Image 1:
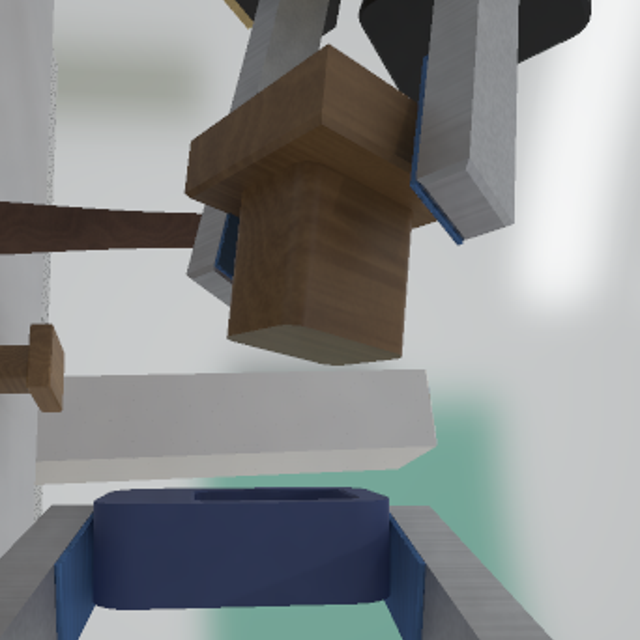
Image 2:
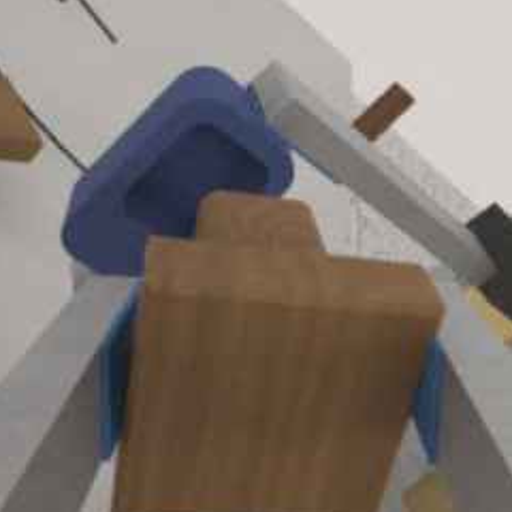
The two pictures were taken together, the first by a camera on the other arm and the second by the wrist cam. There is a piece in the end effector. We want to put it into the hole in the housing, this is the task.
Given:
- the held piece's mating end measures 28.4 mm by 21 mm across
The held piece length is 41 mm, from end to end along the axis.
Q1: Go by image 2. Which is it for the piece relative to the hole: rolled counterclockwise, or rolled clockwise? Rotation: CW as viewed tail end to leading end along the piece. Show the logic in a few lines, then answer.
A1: Across its leading end, its midline runs from (190, 257) to (300, 268)
Matched to the hole, that would run from (204, 231) to (286, 292)
So it's rolled about 33° counterclockwise
Answer: counterclockwise
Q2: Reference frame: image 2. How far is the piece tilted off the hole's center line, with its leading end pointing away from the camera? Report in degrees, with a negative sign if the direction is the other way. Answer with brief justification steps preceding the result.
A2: If it were straight, the piece would be seen about 38° from end-on
It's seen about 32° from end-on
Its tail end leans 38 - 32 = 6° closer to the camera, so its leading end points farther from the camera
Answer: 6
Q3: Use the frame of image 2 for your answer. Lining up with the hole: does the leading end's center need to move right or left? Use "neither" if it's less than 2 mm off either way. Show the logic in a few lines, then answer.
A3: Leading end at (246, 262), hole at (195, 191)
Gap along the axis ≈ 27.2 mm
Pushed straight in, it lands at (239, 185)
Its miss has a component of 44.2 px right
Scale that way ≈ 4.57 px/mm
Offset = 44.2 / 4.57 = 9.7 mm
Answer: left
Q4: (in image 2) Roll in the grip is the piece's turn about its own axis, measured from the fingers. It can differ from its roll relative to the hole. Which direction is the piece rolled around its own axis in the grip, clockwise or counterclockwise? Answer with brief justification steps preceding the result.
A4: Across its leading end, its midline runs from (190, 257) to (300, 268)
Square in the fingers, that would run from (190, 266) to (301, 259)
So it's rolled about 10° clockwise
Answer: clockwise
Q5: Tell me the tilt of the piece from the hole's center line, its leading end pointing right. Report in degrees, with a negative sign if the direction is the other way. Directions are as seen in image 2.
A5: -2
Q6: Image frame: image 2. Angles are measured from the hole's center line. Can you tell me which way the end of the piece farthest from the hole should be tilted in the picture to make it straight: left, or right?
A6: Left
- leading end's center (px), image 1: (314, 347)
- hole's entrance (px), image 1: (271, 494)
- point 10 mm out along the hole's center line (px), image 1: (271, 441)
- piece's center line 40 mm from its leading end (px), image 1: (333, 144)
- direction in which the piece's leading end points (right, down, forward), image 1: [-0.10, 0.99, -0.12]
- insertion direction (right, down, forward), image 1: [0.00, 1.00, -0.06]
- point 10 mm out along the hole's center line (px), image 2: (195, 217)
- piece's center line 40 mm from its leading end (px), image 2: (273, 416)
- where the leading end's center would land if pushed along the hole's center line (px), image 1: (315, 496)
